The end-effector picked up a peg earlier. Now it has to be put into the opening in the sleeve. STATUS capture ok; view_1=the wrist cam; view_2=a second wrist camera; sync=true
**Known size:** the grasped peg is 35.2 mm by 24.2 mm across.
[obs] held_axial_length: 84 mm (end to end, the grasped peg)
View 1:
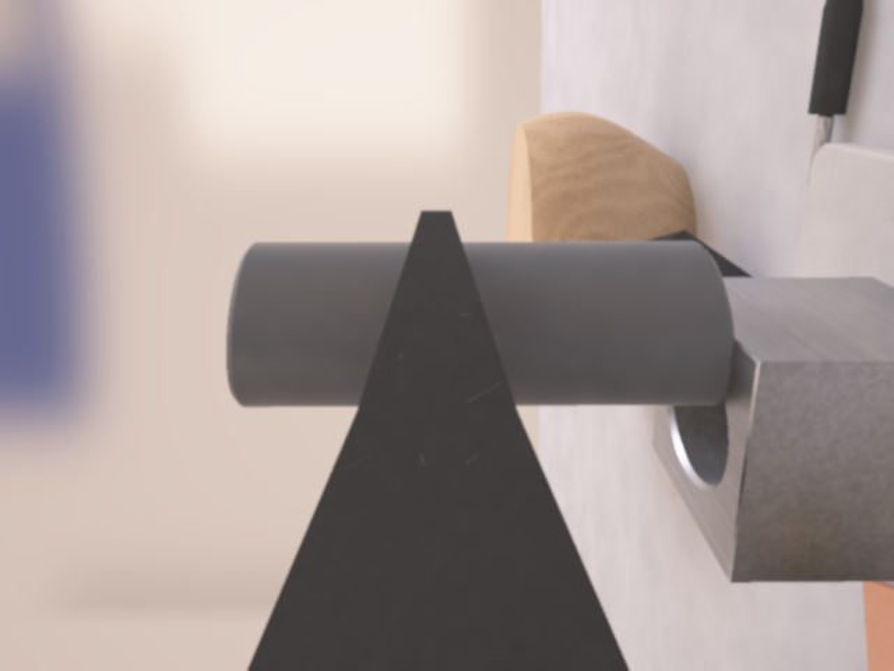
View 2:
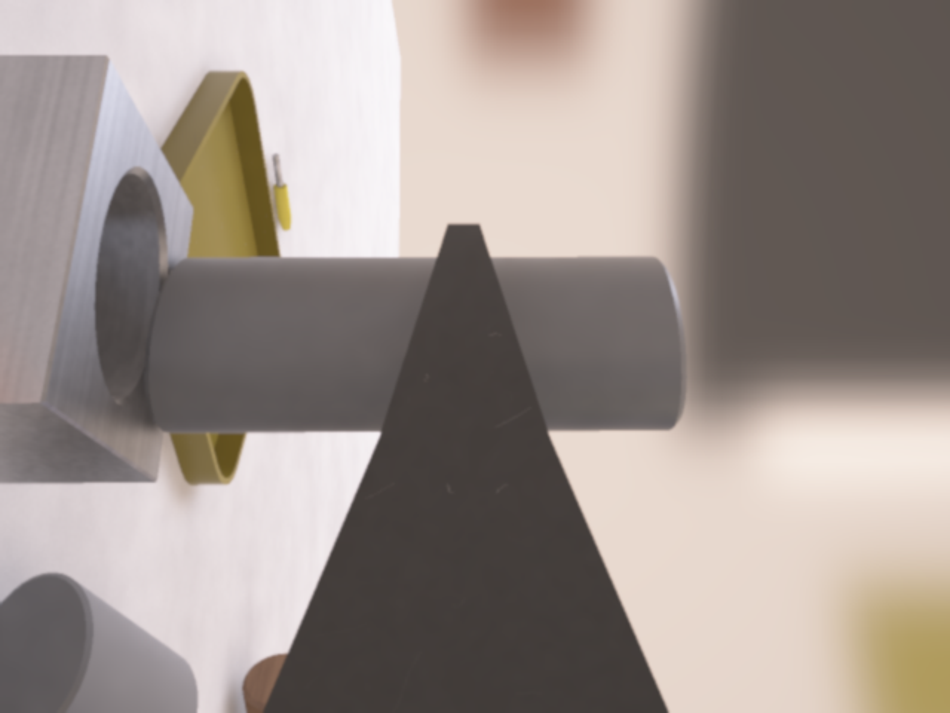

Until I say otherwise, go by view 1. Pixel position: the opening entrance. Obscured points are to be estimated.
(694, 412)
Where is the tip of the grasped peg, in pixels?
(706, 320)
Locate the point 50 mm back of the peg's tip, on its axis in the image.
(432, 321)
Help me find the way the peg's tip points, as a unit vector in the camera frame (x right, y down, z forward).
[1.00, 0.00, 0.01]
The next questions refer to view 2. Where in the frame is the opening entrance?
(135, 284)
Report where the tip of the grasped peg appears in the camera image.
(175, 342)
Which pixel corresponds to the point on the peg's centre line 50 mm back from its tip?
(469, 341)
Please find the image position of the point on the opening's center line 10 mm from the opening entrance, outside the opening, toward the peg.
(202, 283)
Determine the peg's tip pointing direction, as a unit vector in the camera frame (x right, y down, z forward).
[-1.00, 0.00, -0.01]
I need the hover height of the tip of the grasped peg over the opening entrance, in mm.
0.1 mm
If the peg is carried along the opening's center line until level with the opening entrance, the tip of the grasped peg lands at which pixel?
(174, 342)
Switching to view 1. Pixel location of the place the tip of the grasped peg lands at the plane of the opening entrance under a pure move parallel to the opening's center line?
(706, 320)
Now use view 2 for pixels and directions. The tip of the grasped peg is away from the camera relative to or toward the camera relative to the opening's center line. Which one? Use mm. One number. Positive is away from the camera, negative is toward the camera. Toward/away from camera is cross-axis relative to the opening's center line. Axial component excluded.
16.7
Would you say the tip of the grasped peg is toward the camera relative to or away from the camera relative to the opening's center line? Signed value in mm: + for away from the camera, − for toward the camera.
16.7
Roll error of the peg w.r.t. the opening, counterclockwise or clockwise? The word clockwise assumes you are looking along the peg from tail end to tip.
Clockwise
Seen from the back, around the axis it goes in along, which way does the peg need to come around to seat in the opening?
Counterclockwise
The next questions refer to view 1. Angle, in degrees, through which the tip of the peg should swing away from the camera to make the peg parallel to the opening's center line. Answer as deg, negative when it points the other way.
0
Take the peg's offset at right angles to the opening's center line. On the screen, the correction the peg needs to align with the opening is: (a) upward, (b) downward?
(b) downward
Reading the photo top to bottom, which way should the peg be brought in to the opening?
Toward the bottom
